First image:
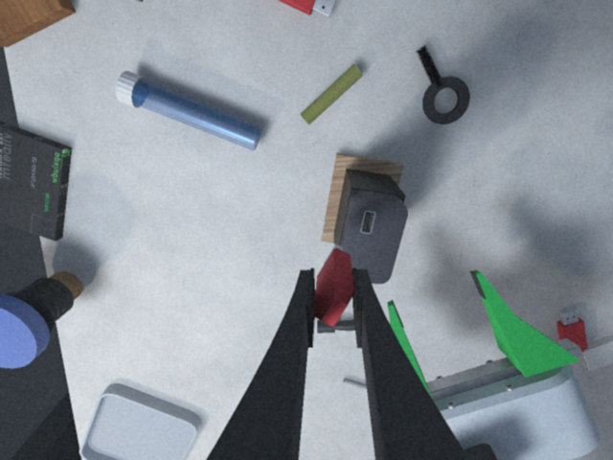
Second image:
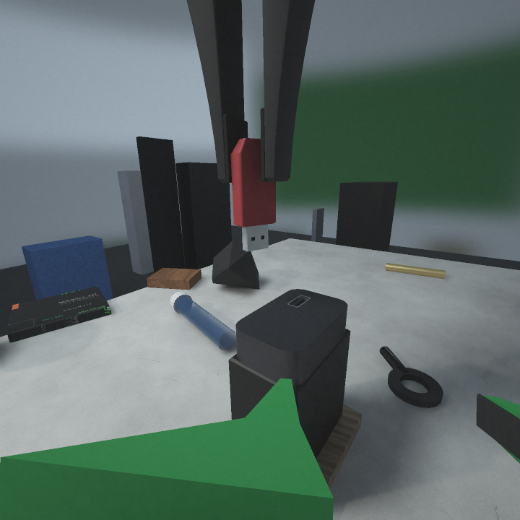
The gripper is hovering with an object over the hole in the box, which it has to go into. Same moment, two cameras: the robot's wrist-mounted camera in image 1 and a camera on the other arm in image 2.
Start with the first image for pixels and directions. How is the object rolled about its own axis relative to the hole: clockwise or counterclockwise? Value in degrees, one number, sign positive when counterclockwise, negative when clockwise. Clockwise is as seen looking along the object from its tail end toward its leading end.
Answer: -19
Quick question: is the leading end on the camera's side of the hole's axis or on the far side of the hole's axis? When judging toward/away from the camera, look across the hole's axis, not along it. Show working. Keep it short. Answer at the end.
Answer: The first image: leading end at x=333, y=254, hole at x=368, y=222
The second image: leading end at x=255, y=249, hole at x=299, y=300
Let g be the gap along the axis, d the offset away from the first image's camera, and s the offset to the right in the first image
s ≈ -21.2 mm
In the first image it looks 10.3 mm out along the axis: 0.38 g + 0.92 d + 0.14 s = 10.3
In the second image it looks 23.3 mm out along the axis: 0.9 g - 0.42 d - 0.07 s = 23.3
Solving: g = 26.0 mm, d = 3.7 mm
Answer: far side
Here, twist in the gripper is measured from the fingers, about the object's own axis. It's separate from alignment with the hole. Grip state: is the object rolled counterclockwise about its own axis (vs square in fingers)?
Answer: no
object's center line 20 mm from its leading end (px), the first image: x=333, y=274
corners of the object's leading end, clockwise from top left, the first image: x=335, y=243, x=342, y=247, x=331, y=265, x=323, y=262
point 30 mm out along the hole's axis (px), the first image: x=375, y=244
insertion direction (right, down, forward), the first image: [0.04, -0.38, 0.93]
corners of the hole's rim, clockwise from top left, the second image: x=288, y=304, x=301, y=295, x=309, y=297, x=297, y=307
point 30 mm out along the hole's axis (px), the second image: x=301, y=241
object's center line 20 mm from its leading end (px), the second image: x=254, y=206
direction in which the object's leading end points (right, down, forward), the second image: [0.02, 0.96, 0.28]
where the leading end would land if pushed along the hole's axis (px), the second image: x=256, y=298
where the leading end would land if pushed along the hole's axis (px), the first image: x=332, y=234
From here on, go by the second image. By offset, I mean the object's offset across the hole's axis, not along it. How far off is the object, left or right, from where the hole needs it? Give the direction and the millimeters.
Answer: 21.5 mm left
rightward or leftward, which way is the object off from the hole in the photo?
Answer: leftward
